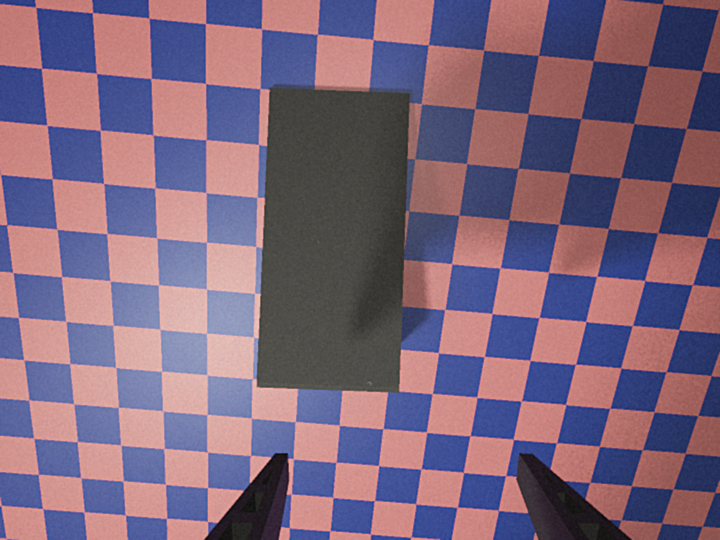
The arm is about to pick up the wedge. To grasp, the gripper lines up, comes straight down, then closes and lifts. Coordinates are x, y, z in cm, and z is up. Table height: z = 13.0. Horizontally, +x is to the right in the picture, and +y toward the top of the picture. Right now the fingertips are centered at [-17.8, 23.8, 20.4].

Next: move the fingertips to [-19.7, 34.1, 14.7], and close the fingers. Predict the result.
The fingers miss it, and close on air.

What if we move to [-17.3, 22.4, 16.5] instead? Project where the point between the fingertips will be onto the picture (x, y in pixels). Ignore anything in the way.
[408, 423]

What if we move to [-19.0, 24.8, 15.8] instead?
[360, 351]

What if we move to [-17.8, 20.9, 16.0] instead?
[390, 449]

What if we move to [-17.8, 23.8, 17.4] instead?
[395, 401]
